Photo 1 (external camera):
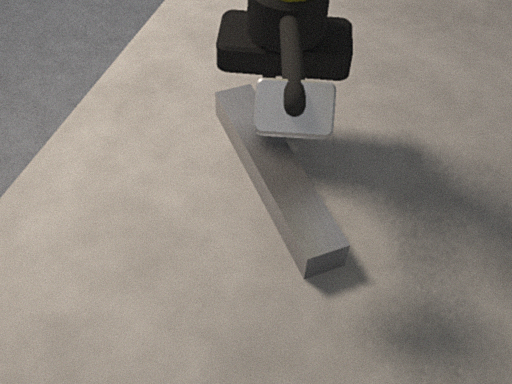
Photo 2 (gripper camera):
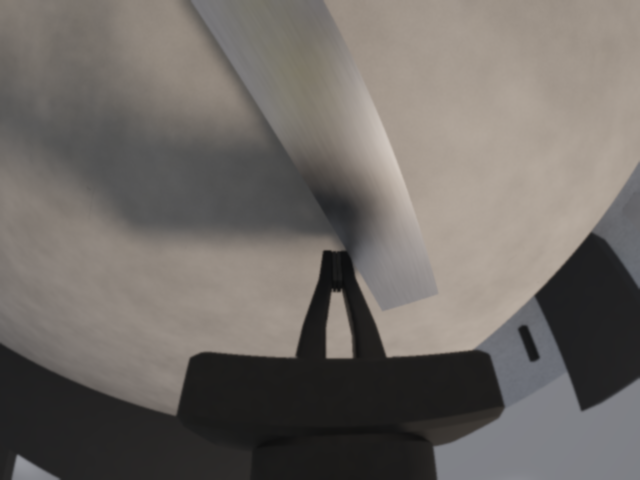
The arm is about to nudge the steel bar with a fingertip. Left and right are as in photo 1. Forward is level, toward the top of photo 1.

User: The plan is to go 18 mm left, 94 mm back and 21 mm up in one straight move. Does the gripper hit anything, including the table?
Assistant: Yes.
